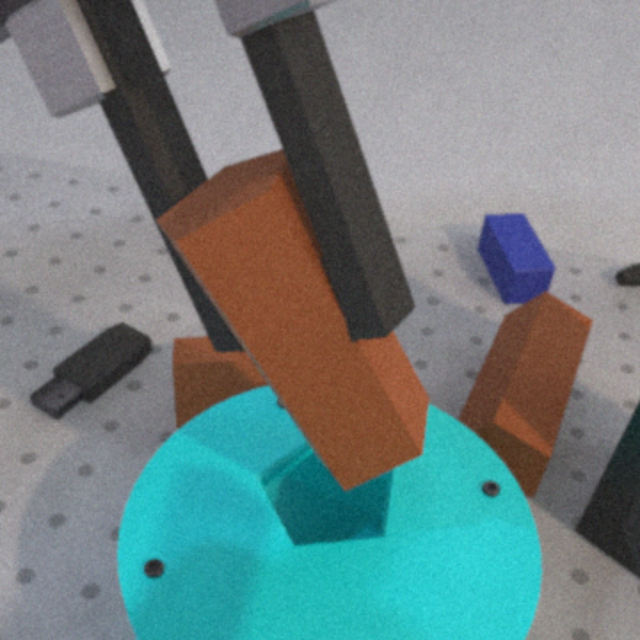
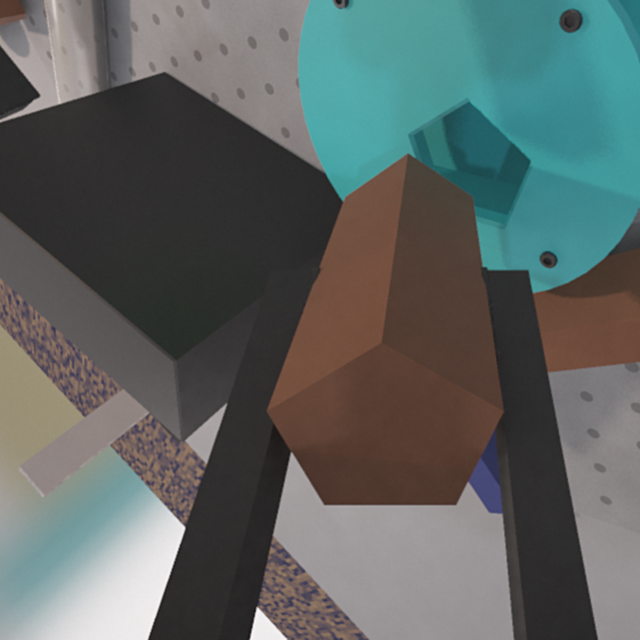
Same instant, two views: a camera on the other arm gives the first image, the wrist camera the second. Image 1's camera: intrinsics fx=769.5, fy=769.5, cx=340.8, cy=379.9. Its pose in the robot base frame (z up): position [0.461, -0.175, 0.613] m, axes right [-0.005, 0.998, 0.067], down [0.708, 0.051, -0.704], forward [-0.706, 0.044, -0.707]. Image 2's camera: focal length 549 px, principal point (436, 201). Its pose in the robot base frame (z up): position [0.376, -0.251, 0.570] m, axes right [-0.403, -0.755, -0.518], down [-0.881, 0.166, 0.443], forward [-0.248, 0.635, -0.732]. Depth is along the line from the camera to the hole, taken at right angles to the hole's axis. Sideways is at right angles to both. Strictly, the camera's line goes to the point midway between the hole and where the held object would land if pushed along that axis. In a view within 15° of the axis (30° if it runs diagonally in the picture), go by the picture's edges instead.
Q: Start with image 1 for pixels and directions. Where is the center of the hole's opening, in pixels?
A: (328, 489)

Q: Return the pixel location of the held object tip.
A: (374, 438)

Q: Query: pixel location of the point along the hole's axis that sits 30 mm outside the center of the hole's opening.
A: (336, 407)

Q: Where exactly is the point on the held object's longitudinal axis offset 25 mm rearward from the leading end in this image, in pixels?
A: (326, 359)

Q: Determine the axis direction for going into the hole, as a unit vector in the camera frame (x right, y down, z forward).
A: [-0.07, 0.70, 0.71]

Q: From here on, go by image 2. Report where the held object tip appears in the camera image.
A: (409, 215)

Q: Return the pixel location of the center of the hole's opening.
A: (467, 168)

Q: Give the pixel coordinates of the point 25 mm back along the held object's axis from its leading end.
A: (404, 269)

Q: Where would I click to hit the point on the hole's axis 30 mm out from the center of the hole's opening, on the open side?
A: (401, 223)

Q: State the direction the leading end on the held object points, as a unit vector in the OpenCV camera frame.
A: [0.00, -0.42, 0.91]

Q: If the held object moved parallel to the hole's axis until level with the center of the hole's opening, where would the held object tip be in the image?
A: (443, 187)

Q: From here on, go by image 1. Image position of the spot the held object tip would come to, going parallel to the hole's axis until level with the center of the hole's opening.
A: (368, 480)

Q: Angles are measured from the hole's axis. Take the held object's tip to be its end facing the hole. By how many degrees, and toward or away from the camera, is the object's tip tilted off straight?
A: 6 degrees, toward the camera.

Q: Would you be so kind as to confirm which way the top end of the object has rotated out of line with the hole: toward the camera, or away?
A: Away

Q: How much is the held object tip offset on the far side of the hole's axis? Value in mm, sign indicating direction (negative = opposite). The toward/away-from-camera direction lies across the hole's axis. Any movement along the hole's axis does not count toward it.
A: 4.4

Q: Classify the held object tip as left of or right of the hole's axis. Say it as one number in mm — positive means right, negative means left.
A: 9.5

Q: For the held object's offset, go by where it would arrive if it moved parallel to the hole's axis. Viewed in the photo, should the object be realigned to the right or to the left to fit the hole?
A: Left

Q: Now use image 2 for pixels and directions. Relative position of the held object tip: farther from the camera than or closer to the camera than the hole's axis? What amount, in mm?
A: 10.5 mm farther

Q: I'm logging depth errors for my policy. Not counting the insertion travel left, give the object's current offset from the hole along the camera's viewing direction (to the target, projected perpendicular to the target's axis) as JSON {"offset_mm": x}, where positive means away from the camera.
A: {"offset_mm": 10.5}

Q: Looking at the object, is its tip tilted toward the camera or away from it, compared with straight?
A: away

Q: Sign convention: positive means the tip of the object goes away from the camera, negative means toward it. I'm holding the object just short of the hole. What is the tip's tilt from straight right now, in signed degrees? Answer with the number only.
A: 26
